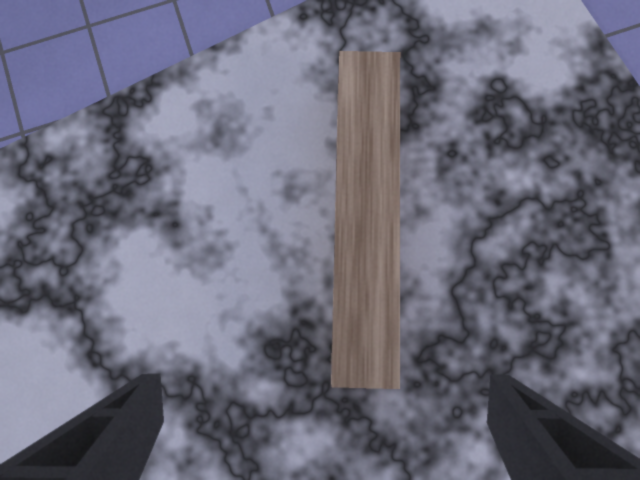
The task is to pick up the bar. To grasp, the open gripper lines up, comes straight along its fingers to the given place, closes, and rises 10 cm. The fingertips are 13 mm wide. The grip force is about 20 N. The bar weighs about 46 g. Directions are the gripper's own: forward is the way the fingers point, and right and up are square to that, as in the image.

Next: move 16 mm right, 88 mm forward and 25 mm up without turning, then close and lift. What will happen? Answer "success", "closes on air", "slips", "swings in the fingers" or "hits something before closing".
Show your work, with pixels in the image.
Open fingertips: (261, 222) and (471, 222)
Their height above the table: 17 mm
Way in: clear.
The fingers overlap it by 11 mm from their tips.
Width at the pads: 23 mm
Once gripped, the pads press on it head-on.
Weight: about 46 g
Center of mass: (365, 218)
The pads can hold that.
Answer: success

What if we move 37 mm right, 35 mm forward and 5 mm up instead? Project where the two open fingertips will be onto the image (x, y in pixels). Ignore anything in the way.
(316, 324) and (581, 324)

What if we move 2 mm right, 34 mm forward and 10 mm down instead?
(199, 369) and (460, 369)

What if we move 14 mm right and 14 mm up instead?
(217, 346) and (552, 346)

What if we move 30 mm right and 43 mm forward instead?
(293, 329) and (546, 330)

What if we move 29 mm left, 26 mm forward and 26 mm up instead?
(77, 266) and (363, 266)

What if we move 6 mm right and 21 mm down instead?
(191, 471) and (506, 473)
